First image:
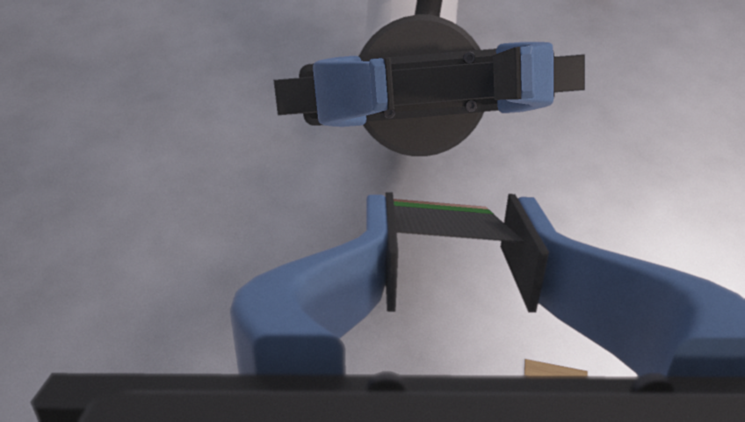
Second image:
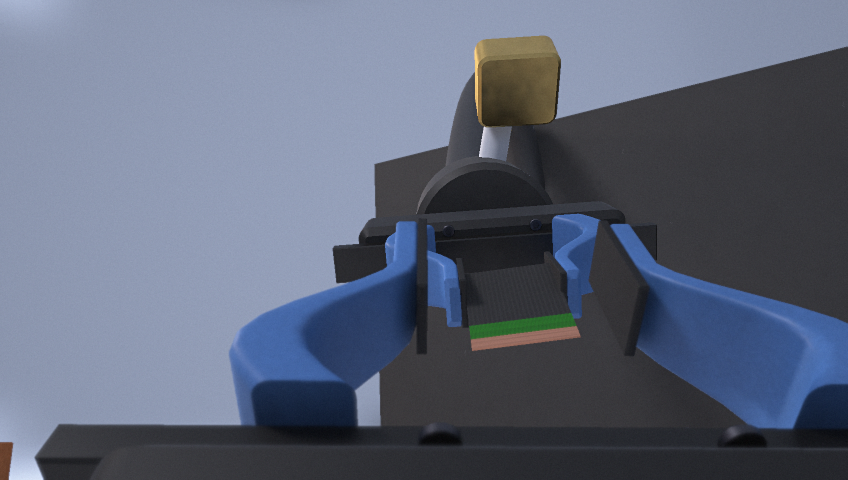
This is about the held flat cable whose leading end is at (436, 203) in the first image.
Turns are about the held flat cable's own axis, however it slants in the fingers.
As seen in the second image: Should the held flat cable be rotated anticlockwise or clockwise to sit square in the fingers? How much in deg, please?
4° clockwise
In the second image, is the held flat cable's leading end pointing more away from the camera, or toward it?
Toward
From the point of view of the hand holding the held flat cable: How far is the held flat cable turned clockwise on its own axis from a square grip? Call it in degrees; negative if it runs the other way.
4
